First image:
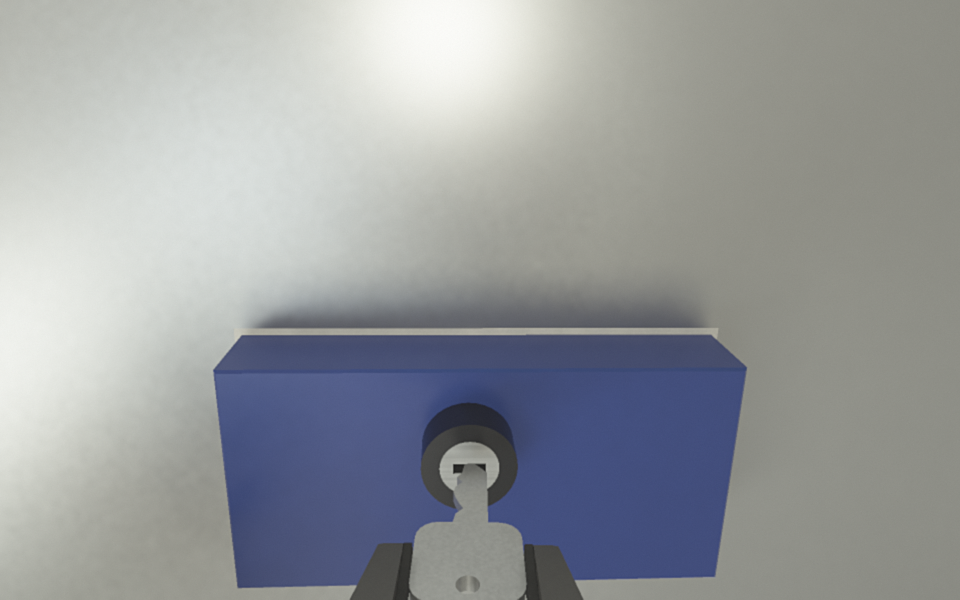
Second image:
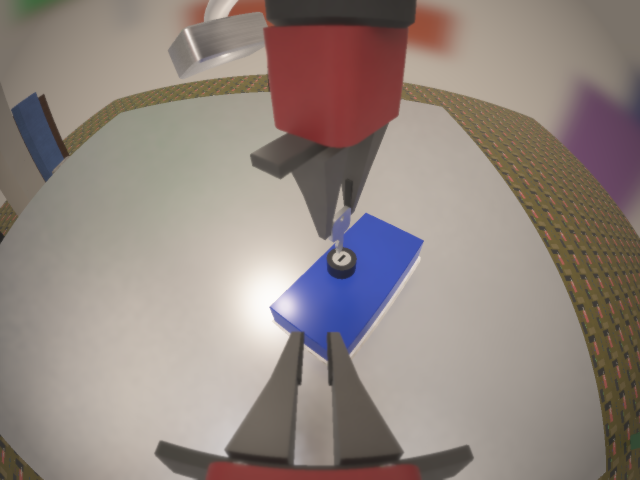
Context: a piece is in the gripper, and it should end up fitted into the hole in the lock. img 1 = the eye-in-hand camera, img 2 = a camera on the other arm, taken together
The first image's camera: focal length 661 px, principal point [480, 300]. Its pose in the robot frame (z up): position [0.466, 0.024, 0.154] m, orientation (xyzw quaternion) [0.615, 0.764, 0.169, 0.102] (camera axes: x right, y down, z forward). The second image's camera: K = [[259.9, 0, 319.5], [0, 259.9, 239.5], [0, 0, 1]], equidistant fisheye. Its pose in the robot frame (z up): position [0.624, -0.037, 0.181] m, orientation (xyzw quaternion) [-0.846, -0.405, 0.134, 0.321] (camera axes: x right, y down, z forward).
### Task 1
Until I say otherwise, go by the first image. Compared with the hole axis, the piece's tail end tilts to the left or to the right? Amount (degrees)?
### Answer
3° left
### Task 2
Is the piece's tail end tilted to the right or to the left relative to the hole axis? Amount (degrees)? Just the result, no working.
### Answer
3° left
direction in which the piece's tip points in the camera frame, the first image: [0.00, -0.35, 0.94]
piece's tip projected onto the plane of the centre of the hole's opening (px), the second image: [338, 256]
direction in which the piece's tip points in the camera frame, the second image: [0.03, 0.64, 0.77]
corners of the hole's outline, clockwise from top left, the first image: [452, 463], [486, 463], [485, 473], [452, 473]
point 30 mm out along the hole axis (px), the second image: [343, 227]
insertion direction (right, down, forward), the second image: [0.03, 0.69, 0.72]
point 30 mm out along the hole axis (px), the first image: [476, 561]
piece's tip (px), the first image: [469, 468]
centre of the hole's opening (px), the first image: [469, 468]
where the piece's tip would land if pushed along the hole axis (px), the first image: [468, 457]
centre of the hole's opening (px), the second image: [341, 258]
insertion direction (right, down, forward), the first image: [-0.05, -0.30, 0.95]
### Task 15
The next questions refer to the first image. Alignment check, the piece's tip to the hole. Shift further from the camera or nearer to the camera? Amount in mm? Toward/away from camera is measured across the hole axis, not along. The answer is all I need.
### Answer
3 mm further
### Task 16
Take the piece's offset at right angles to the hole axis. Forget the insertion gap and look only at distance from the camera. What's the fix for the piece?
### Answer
Move it away from the camera.
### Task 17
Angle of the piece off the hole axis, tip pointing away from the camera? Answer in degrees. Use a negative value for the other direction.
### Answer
-3
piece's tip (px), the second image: [338, 252]
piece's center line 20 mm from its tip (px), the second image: [339, 233]
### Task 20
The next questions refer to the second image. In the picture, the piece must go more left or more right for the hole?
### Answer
More right
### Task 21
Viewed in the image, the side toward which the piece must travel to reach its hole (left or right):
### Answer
Right
